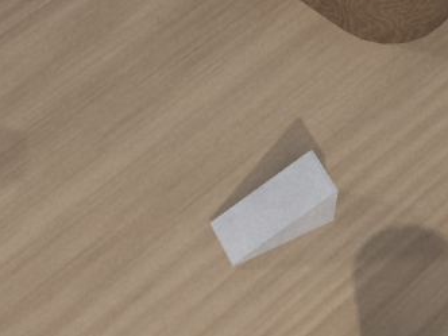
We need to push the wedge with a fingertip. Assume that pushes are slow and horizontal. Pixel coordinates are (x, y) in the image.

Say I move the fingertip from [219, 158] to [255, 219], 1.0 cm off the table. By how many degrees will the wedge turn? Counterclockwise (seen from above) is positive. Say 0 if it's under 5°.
32
